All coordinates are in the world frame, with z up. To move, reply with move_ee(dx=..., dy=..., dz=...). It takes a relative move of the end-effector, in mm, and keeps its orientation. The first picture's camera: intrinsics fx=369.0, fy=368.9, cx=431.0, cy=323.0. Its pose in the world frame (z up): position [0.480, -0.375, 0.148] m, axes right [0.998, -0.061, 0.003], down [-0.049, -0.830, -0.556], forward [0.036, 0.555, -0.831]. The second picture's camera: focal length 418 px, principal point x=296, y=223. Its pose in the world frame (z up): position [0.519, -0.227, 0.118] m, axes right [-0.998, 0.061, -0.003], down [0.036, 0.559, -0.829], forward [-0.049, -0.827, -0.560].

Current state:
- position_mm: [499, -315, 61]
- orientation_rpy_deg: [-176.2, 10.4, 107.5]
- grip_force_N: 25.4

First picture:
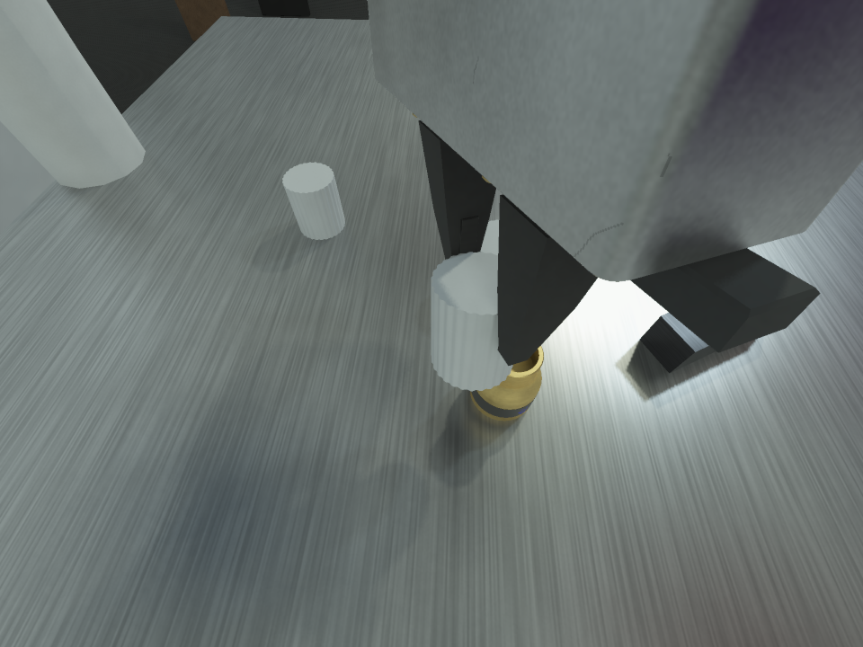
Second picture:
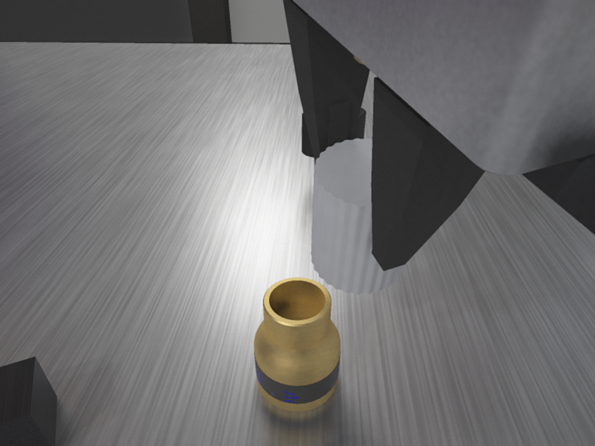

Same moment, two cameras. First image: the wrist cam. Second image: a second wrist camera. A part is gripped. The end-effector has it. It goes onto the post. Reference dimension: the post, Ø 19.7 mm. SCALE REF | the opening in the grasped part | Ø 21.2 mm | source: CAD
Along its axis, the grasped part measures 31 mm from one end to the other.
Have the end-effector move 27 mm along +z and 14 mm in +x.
move_ee(dx=14, dy=0, dz=27)
